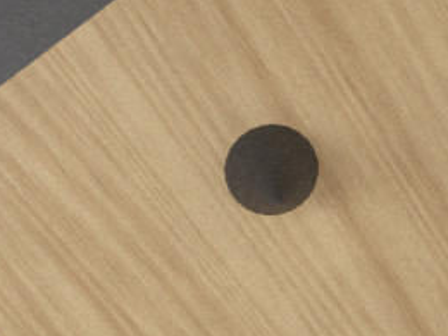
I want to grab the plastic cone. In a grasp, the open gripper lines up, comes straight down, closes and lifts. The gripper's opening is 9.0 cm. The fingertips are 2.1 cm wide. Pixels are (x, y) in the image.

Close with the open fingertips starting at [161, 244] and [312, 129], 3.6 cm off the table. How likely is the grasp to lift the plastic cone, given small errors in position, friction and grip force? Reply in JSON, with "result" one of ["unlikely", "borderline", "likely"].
{"result": "borderline"}
